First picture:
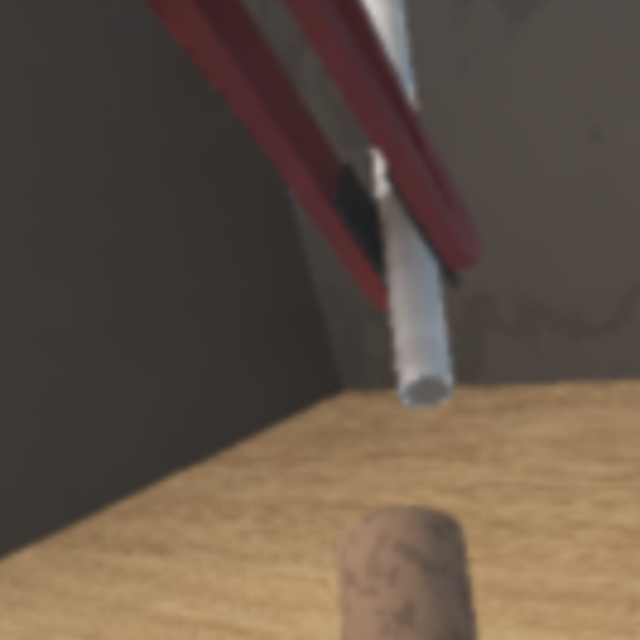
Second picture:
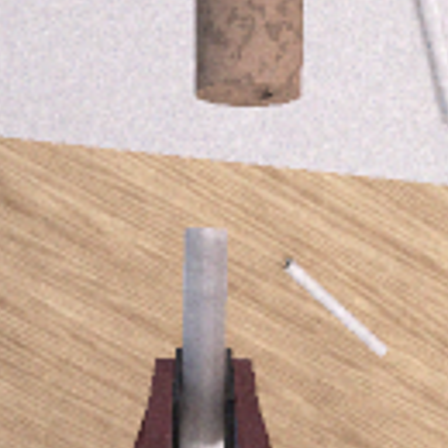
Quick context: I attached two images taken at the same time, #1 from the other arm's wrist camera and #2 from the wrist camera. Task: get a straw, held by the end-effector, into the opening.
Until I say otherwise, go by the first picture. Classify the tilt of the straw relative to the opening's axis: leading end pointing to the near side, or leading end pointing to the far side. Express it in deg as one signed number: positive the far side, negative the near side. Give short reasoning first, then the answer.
Leading end at [427, 392]
50 mm back along its center line: [395, 130]
If it were straight, that would be at [392, 132]
The difference has a component of 1.2 px to the near side
At about 5.46 px/mm, that's 1.2 / 5.46 = 0.2 mm
Its back end leans asin(0.2 / 50) = 0° that way
=> 0

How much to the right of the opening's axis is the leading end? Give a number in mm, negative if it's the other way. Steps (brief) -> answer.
Leading end at [427, 392], opening at [399, 542]
Gap along the axis ≈ 21.5 mm
Pushed straight in, it lands at [444, 525]
Its miss has a component of 46.9 px right
Scale that way ≈ 7.6 px/mm
Offset = 46.9 / 7.6 = 6.2 mm
=> 6.2
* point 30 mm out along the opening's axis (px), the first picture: [379, 362]
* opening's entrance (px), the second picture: [248, 95]
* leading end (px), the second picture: [205, 229]
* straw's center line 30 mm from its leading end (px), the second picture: [203, 410]
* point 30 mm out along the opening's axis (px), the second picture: [246, 281]
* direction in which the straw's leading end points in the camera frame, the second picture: [0.02, -0.99, -0.10]
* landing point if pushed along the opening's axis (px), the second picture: [206, 95]
